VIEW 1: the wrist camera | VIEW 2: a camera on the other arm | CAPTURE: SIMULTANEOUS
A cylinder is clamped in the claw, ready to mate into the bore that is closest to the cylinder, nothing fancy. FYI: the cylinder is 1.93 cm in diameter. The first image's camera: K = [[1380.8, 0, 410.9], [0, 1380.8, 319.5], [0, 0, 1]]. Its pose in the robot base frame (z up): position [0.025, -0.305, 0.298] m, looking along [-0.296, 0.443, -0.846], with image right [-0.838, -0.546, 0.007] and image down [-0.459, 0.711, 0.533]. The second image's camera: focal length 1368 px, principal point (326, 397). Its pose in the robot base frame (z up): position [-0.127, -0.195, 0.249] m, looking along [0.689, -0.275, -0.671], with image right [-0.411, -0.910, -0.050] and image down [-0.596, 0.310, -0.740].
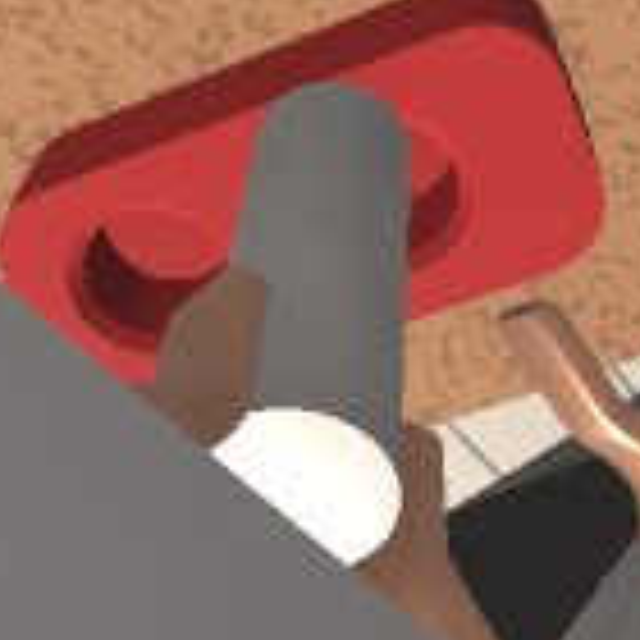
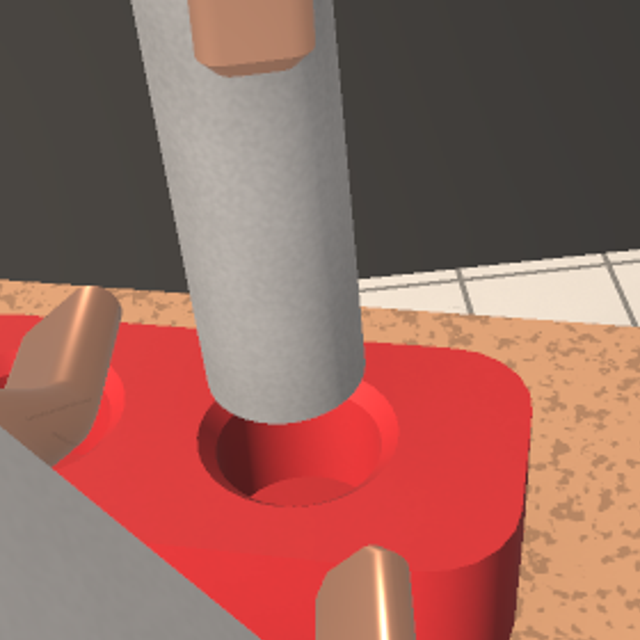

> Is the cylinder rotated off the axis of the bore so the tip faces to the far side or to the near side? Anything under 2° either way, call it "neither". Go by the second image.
neither
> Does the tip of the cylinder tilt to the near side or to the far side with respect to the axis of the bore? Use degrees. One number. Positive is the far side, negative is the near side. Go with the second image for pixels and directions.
+1
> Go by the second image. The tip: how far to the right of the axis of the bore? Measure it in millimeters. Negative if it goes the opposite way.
-1
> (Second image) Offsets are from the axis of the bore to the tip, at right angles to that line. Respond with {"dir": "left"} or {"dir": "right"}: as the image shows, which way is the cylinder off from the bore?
{"dir": "left"}
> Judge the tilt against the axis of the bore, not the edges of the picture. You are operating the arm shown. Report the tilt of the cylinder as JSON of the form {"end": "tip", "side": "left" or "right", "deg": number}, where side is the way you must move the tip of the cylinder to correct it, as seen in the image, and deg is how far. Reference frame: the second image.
{"end": "tip", "side": "left", "deg": 2}
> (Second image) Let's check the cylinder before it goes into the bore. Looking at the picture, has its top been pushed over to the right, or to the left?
Left
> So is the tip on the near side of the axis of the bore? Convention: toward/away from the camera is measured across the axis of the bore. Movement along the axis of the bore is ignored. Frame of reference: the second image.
no
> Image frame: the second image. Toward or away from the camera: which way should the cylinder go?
Toward the camera
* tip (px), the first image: (332, 152)
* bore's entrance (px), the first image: (384, 196)
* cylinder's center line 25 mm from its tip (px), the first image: (319, 257)
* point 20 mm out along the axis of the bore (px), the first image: (382, 274)
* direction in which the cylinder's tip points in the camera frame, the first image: [0.01, -0.57, 0.82]
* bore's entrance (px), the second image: (297, 433)
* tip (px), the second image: (286, 367)
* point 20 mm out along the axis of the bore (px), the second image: (285, 298)
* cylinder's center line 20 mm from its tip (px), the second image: (266, 235)
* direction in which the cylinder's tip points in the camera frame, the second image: [0.09, 0.72, 0.69]
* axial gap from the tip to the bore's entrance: 2 mm
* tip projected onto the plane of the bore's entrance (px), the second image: (287, 379)
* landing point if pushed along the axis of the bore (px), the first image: (333, 145)
